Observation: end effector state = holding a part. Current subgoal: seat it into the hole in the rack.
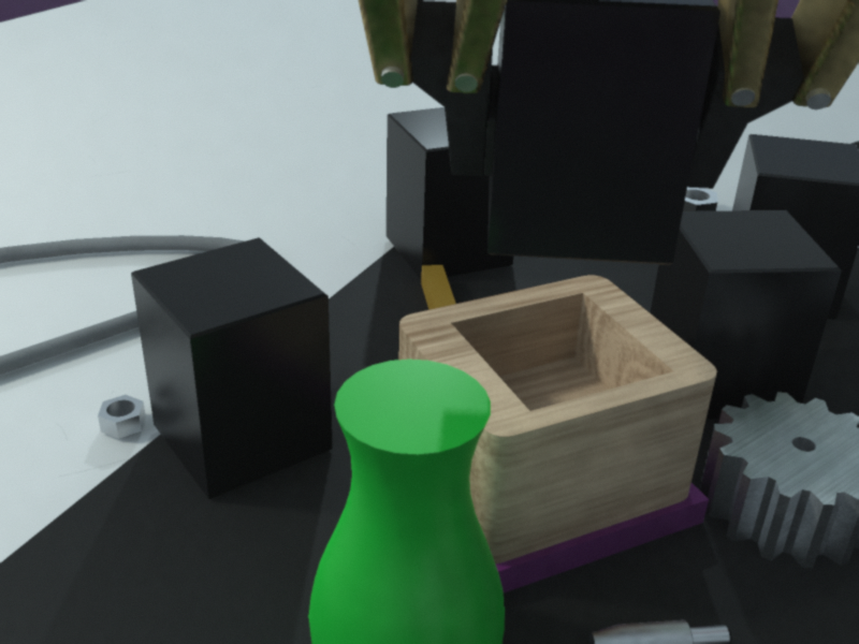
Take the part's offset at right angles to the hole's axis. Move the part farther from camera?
Yes
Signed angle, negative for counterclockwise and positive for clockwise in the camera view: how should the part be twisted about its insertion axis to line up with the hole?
-29°
